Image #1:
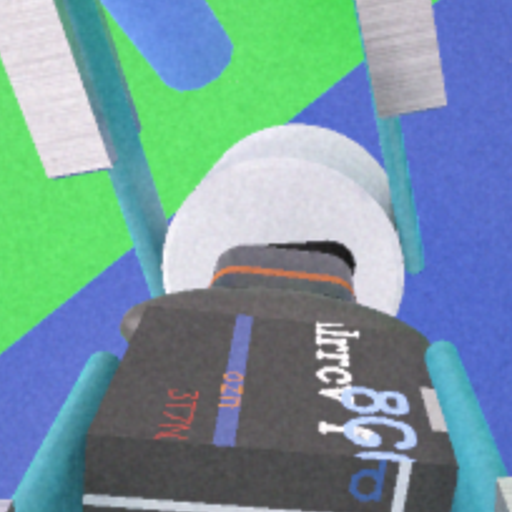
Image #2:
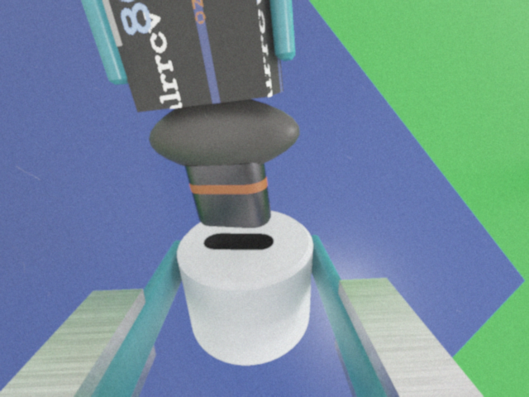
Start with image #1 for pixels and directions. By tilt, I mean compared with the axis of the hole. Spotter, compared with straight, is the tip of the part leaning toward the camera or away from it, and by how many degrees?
Away from the camera, 2°

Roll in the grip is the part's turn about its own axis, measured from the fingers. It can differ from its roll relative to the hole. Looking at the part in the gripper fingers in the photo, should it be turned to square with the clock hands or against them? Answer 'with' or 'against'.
against

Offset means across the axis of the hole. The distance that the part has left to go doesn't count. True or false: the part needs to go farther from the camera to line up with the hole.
True

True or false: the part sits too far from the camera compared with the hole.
False

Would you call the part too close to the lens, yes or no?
Yes

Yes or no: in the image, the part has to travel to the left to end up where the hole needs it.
No

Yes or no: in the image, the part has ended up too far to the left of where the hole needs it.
Yes

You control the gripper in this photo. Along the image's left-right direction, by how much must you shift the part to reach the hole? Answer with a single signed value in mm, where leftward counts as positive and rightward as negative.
-1.2 mm

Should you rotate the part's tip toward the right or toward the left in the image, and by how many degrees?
Toward the right, 5°

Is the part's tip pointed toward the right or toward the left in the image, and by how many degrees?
Toward the left, 5°

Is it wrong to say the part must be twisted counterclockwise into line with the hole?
No

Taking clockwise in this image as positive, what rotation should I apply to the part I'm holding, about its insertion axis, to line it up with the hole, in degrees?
-13°

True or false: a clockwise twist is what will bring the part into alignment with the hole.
False
